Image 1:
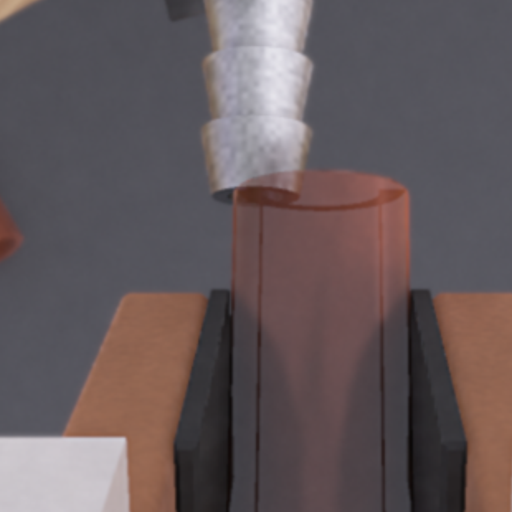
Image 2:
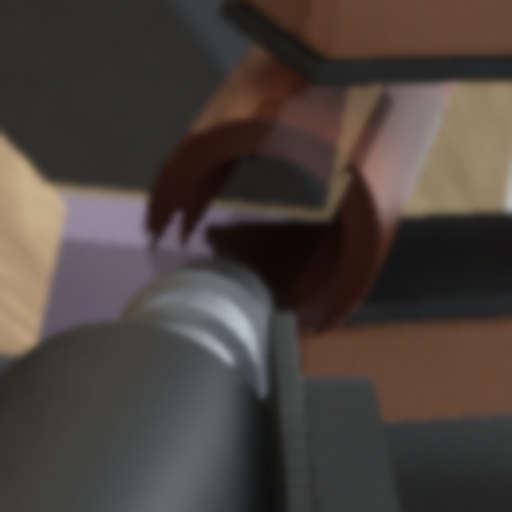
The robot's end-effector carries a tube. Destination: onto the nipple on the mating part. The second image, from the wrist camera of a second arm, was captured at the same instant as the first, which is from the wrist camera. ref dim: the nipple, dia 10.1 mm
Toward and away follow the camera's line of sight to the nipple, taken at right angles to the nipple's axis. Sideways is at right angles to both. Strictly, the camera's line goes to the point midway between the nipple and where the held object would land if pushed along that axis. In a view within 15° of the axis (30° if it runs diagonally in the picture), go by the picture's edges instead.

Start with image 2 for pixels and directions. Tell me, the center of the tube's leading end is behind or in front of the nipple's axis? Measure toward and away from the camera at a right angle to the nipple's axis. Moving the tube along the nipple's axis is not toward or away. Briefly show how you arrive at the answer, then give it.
Image 2: leading end at (261, 234), nipple at (212, 316)
Image 1: leading end at (320, 191), nipple at (255, 196)
Let g be the gap along the axis, d the offset away from image 2's camera, and s the offset to the right in image 2
s ≈ 0.2 mm
In image 2 it looks 5.9 mm out along the axis: 0.37 g - 0.93 d = 5.9
In image 1 it looks -0.5 mm out along the axis: 0.97 g + 0.1 d - 0.21 s = -0.5
Solving: g = 0.2 mm, d = -6.3 mm
So: In front
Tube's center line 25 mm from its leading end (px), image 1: (320, 491)
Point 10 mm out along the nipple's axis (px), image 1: (254, 309)
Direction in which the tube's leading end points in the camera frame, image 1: [0.00, -0.96, 0.27]
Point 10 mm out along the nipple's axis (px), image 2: (239, 267)
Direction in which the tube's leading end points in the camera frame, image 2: [-0.25, 0.27, -0.93]
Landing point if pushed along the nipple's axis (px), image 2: (260, 235)
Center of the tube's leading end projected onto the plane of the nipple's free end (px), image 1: (320, 189)
